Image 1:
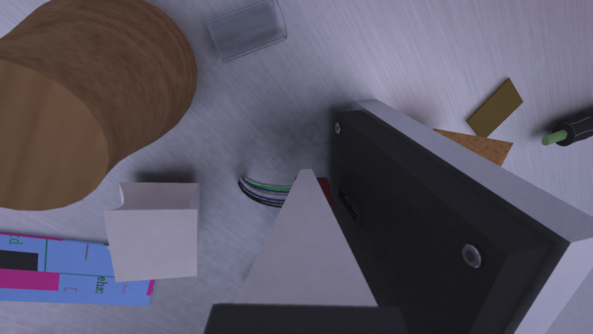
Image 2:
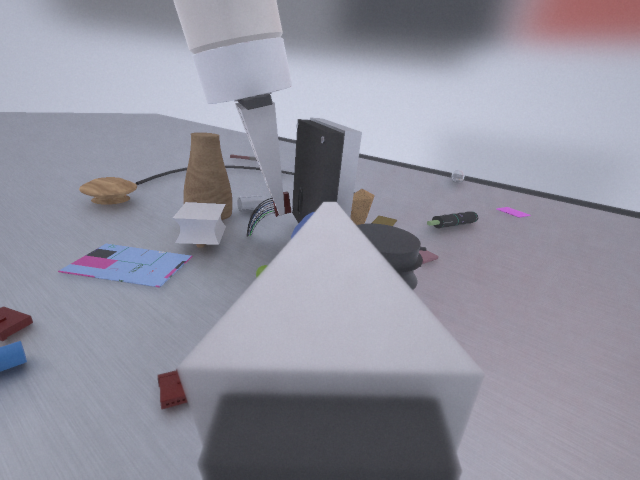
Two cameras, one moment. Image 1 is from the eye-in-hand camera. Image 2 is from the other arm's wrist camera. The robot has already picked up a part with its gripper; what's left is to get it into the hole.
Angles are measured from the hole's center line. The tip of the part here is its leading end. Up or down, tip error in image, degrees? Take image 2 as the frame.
Up 11°
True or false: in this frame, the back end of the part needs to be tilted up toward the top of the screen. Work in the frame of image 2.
True
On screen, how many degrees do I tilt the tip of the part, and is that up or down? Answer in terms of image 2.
11°, down
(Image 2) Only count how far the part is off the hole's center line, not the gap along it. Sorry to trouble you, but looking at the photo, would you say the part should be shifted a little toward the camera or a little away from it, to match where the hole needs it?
toward
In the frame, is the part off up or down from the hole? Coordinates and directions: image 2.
down
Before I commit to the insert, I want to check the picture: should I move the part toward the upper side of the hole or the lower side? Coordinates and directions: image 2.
Move it toward the upper side in the picture.
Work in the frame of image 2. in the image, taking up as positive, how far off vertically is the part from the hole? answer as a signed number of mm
-1.4 mm
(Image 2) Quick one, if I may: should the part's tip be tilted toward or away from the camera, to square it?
Away
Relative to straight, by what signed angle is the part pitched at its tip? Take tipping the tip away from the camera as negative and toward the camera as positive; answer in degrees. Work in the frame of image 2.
+3°
